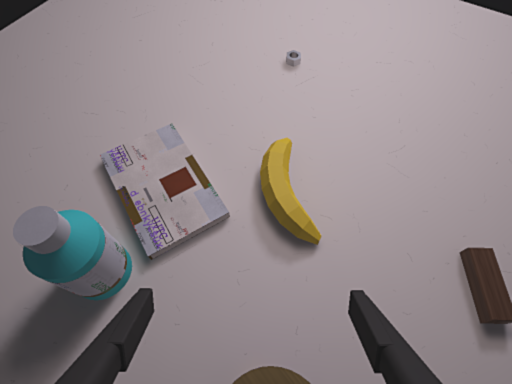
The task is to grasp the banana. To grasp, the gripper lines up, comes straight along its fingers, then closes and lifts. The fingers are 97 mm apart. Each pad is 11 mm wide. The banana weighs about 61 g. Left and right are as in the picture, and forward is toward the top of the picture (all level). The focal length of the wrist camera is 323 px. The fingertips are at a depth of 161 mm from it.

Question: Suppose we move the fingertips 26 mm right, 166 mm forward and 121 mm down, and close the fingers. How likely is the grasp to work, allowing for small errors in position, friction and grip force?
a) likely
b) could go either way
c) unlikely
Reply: a
